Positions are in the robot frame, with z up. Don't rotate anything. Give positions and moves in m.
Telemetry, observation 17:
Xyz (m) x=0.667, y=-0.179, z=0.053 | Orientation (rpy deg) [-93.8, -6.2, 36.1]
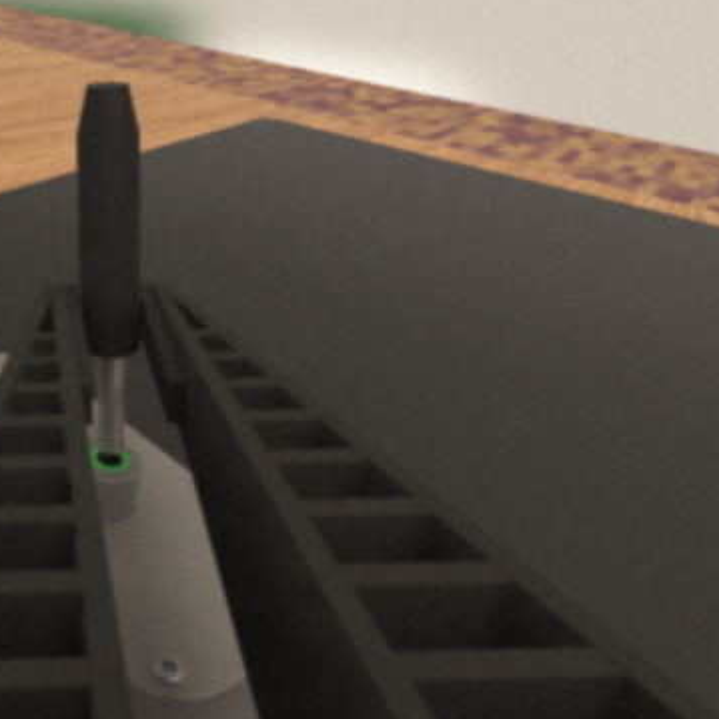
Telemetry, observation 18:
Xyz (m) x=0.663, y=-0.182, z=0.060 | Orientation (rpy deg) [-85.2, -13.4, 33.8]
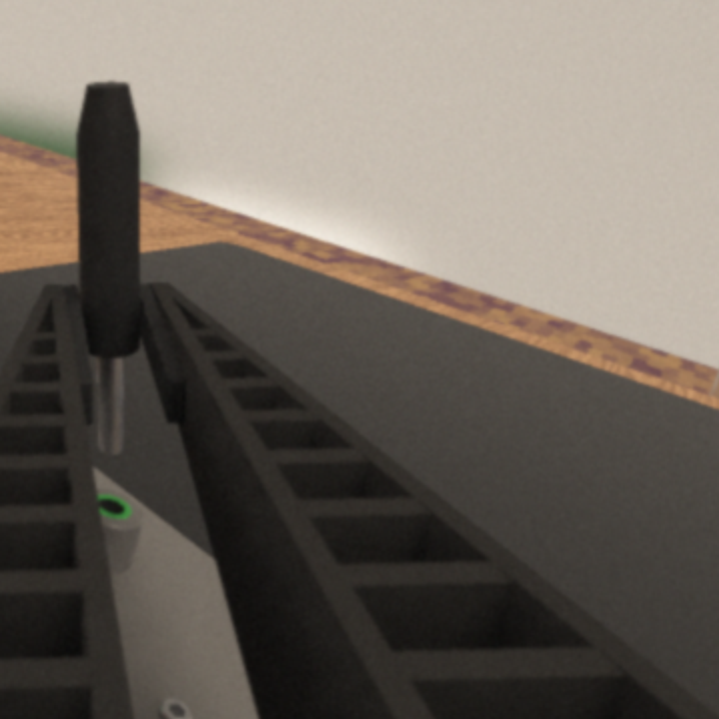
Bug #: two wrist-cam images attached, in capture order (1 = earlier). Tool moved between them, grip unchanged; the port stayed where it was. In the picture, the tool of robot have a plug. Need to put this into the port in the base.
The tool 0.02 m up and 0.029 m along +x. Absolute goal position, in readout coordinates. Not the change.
x=0.692, y=-0.182, z=0.080
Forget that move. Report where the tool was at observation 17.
x=0.667, y=-0.179, z=0.053
